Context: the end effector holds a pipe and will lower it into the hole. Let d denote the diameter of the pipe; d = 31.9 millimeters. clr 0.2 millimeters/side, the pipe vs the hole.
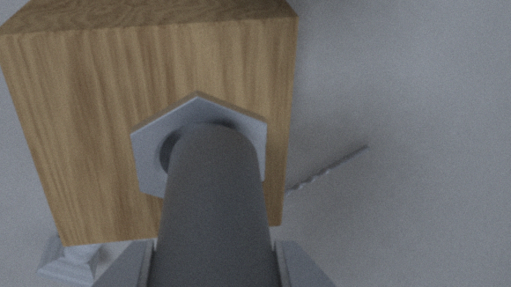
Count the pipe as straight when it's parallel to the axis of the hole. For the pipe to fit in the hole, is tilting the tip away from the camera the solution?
No

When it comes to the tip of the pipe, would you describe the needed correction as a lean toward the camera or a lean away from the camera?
Toward

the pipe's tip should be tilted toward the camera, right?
yes

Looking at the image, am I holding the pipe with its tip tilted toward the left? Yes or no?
No

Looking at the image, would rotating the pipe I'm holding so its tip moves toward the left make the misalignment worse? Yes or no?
No

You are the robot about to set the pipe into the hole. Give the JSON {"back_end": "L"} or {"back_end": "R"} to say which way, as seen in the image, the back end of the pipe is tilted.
{"back_end": "L"}

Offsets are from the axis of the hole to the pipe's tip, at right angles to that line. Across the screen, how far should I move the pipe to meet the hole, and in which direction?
4.7 mm to the left

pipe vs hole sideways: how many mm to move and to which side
4.7 mm, left

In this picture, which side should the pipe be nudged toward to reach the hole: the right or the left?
It should be nudged toward the left.

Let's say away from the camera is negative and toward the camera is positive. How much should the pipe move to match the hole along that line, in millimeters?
-4.8 mm

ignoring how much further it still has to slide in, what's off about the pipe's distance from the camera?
it's too close
